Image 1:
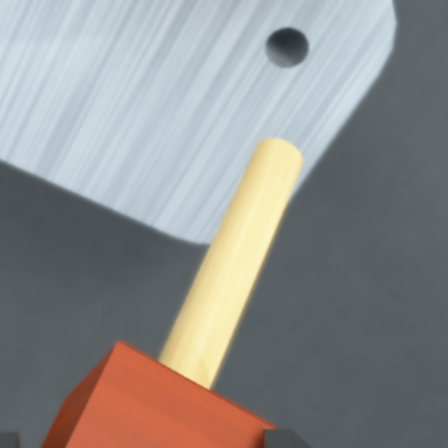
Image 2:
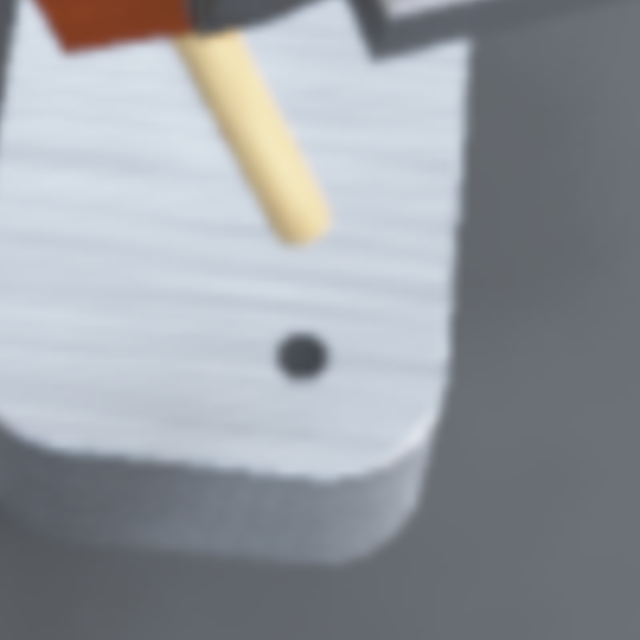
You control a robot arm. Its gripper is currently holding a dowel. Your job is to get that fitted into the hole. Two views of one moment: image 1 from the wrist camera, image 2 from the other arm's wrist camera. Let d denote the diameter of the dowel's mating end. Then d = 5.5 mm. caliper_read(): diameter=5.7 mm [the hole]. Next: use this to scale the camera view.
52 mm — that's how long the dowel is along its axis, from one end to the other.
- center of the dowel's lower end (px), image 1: [279, 154]
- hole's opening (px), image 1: [287, 48]
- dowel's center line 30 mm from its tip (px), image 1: [181, 380]
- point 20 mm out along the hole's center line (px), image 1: [291, 126]
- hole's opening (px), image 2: [302, 356]
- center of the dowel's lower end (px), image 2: [302, 225]
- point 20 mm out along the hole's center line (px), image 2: [313, 261]
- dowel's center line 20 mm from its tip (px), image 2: [227, 81]
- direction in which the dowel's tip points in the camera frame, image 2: [0.37, 0.57, 0.73]
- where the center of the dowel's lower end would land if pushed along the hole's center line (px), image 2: [289, 347]
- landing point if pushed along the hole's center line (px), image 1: [275, 53]
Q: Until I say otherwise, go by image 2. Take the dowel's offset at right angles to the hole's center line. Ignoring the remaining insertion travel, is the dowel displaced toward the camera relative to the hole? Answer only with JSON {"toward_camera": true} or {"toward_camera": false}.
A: {"toward_camera": false}
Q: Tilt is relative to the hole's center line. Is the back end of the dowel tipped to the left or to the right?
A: left
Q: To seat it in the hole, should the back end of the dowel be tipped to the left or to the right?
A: right
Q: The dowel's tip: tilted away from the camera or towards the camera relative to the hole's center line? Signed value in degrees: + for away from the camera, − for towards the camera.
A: -9
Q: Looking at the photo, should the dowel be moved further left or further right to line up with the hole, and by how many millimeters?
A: Further right, 1 mm
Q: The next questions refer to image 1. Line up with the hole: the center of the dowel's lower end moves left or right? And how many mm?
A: right, 2 mm
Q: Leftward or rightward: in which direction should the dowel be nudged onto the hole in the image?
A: Rightward
